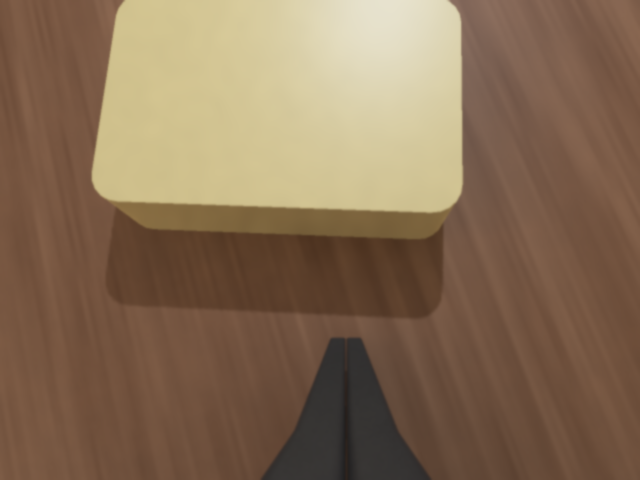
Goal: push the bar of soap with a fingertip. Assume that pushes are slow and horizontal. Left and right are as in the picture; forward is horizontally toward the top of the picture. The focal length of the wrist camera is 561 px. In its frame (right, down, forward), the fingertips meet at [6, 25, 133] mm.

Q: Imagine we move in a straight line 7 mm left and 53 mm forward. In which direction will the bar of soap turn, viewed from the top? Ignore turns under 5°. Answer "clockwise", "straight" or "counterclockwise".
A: counterclockwise
